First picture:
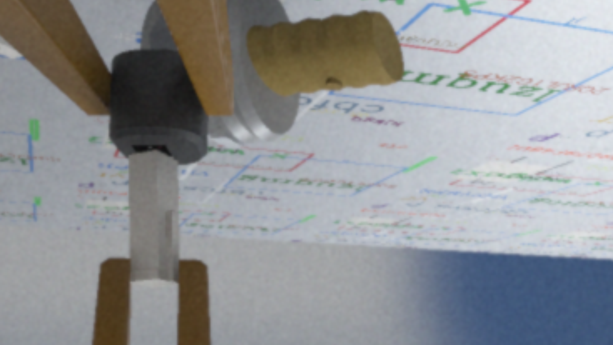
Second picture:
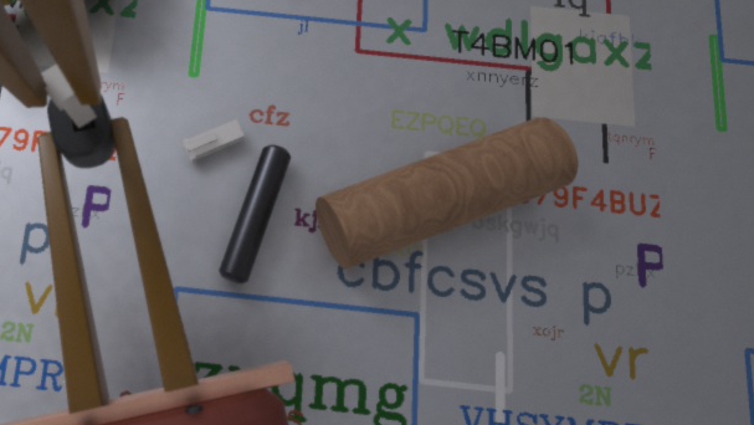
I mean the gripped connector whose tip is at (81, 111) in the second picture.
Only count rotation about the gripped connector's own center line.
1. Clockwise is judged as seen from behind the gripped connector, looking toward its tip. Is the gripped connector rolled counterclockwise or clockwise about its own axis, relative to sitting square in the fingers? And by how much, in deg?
Counterclockwise, 29.2°
